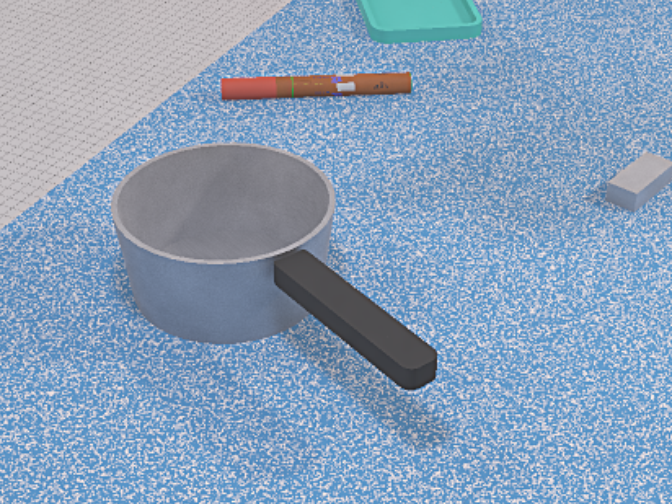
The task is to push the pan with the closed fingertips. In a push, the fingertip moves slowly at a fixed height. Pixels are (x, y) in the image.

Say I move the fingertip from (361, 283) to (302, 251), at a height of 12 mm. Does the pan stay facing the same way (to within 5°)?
No.
